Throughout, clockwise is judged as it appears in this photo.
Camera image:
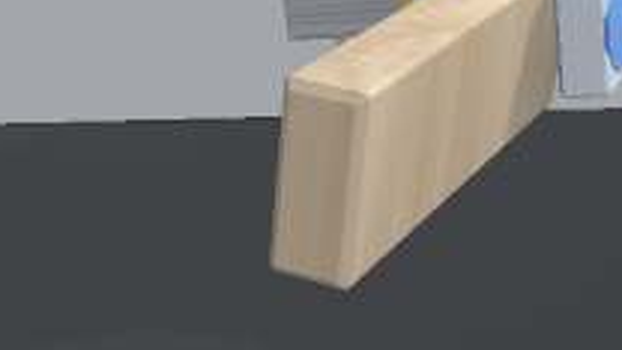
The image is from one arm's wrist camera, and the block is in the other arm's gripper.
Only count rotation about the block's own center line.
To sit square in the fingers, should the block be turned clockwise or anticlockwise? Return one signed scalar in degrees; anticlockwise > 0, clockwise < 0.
+13.6
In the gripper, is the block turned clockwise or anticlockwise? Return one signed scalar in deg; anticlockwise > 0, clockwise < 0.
-13.6
